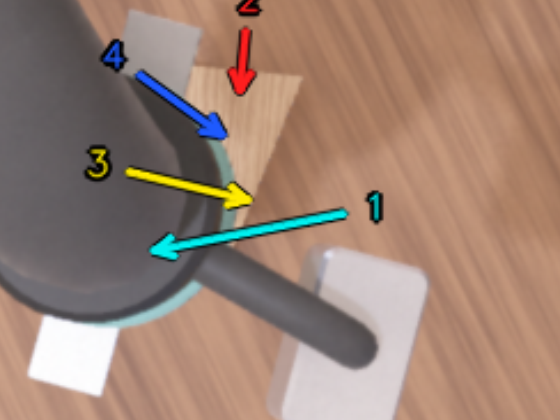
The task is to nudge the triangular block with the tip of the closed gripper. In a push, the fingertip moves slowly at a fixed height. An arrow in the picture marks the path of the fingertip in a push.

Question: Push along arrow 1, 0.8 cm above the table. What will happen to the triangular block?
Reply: It slides, and turns clockwise by about 30° (seen from above).

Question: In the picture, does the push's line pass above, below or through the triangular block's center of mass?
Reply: Below it

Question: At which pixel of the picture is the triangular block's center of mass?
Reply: (234, 140)

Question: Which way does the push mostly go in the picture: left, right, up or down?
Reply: left
